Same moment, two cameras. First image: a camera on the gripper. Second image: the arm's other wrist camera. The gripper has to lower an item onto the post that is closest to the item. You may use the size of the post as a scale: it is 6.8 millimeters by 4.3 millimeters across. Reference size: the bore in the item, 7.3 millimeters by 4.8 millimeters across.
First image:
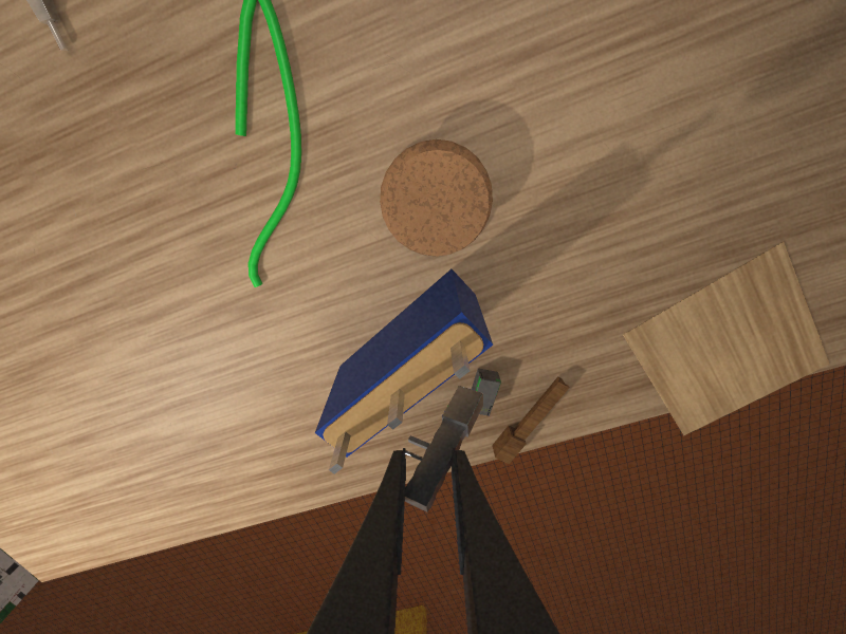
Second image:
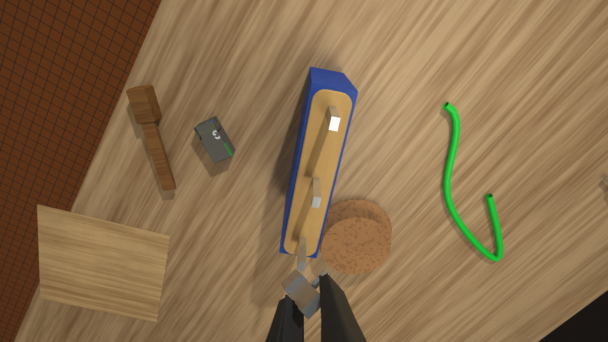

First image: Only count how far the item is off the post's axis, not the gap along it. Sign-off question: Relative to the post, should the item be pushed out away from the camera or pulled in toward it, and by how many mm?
In toward the camera, 3.9 mm

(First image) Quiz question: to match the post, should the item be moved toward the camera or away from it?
Toward it

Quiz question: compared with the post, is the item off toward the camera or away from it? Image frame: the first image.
Away from it

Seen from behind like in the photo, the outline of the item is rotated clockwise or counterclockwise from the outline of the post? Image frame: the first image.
clockwise

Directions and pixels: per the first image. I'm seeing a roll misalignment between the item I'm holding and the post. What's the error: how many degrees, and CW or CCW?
40° CW

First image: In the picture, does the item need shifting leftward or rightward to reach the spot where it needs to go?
It needs shifting leftward.

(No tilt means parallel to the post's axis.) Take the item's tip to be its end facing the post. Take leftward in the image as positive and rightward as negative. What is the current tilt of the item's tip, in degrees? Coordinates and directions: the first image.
-31°

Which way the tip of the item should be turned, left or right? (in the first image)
It should be turned to the left.

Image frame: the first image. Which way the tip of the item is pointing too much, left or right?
It points too much to the right.

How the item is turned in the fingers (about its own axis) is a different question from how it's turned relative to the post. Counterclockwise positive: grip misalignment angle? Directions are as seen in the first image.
+7°

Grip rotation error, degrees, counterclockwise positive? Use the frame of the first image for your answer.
+7°

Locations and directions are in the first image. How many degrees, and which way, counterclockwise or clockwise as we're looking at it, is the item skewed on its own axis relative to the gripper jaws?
7 degrees counterclockwise

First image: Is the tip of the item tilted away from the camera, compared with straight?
No
